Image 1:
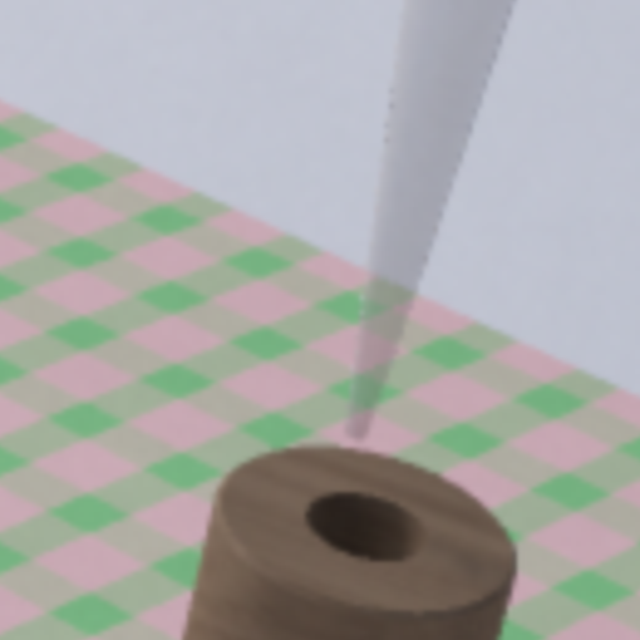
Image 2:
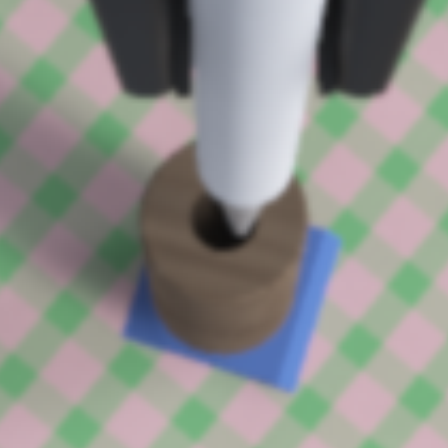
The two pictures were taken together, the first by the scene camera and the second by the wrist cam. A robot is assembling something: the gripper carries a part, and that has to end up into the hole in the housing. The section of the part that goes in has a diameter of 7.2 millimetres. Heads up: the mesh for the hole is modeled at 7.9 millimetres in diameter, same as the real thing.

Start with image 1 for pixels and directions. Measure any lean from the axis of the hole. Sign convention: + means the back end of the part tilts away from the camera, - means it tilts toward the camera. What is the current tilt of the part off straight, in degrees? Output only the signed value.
+3
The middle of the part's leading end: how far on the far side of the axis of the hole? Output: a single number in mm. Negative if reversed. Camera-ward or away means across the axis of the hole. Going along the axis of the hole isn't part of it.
2.3
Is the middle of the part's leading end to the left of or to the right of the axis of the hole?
Left
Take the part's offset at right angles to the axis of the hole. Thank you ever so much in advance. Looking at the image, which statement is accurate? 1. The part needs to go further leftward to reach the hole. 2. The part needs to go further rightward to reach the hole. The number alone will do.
2
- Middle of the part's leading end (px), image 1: [355, 434]
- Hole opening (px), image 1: [366, 526]
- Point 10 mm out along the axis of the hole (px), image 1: [400, 391]
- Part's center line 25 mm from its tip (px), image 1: [439, 78]
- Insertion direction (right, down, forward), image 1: [-0.17, 0.90, 0.41]
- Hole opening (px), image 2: [223, 218]
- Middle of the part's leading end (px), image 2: [240, 229]
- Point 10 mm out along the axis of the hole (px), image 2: [224, 196]
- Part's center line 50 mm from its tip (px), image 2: [248, 118]
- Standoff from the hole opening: 5.0 mm
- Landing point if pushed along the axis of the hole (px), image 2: [240, 239]
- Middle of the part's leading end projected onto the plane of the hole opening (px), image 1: [339, 500]
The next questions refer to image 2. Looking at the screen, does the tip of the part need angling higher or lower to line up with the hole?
Lower
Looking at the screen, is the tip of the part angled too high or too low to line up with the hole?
Too high
